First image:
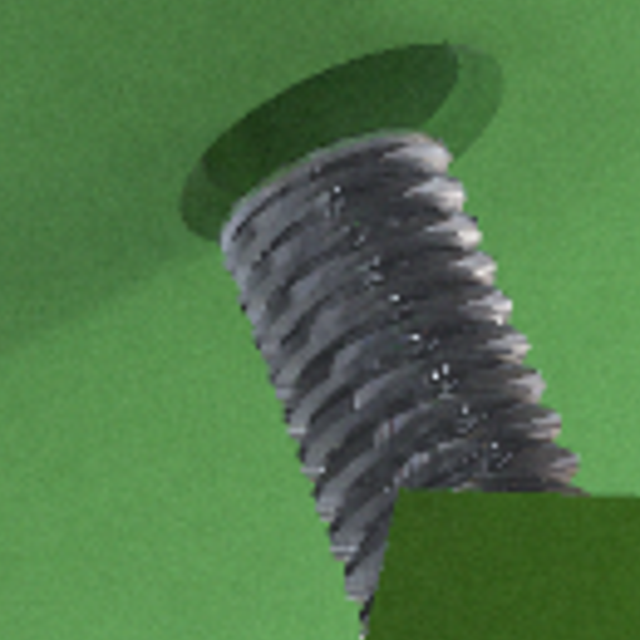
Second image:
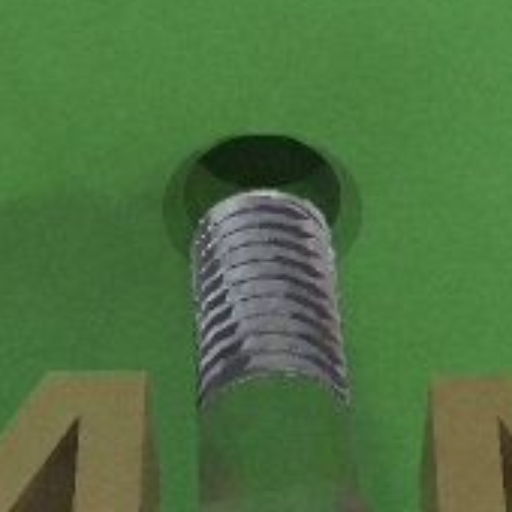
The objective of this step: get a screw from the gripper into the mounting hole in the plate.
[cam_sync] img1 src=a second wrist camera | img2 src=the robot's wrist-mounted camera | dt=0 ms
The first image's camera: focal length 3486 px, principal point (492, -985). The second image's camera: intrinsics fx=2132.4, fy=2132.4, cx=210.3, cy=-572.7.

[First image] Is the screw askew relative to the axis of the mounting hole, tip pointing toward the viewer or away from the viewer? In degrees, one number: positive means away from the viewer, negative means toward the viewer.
-2
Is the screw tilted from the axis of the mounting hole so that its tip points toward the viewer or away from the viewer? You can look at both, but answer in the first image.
toward
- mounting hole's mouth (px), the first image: (344, 146)
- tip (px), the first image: (330, 189)
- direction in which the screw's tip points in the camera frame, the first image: [-0.38, -0.70, 0.60]
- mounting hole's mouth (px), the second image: (262, 211)
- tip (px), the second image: (262, 240)
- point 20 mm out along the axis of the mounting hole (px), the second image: (264, 510)
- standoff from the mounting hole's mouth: 1 mm
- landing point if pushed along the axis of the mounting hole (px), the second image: (261, 225)
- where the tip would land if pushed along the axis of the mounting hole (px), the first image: (316, 155)
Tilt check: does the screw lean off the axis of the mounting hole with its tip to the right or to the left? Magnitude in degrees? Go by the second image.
left, 2°
